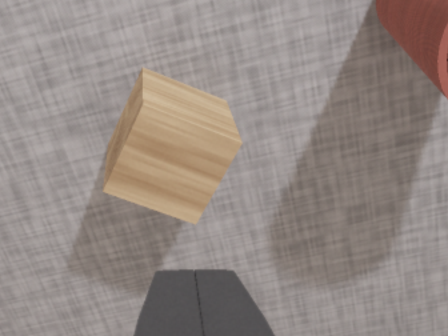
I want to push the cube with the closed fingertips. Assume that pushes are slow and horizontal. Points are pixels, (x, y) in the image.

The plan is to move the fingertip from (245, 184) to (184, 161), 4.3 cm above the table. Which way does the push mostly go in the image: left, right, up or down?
left

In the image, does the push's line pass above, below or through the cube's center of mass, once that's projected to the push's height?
Through it

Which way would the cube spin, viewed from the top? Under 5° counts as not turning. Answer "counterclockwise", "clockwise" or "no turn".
no turn
